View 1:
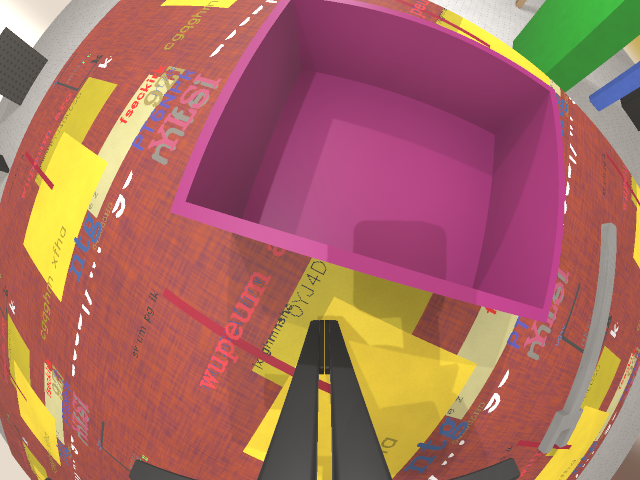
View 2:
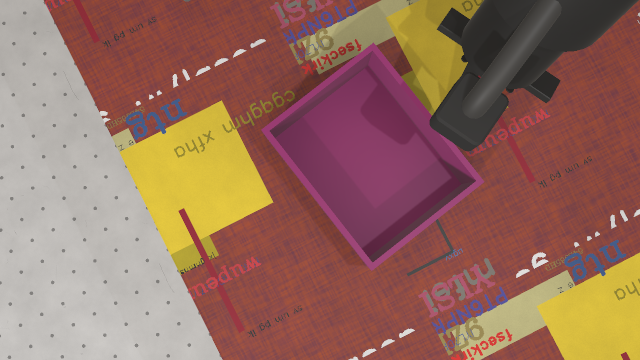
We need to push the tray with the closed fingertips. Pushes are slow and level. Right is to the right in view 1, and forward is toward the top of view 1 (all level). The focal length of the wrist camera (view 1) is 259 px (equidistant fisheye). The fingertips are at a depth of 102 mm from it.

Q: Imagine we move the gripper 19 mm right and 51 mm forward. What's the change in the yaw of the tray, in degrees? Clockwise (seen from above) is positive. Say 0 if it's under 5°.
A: 0

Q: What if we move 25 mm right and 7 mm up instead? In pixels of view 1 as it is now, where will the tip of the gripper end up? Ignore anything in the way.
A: [387, 326]
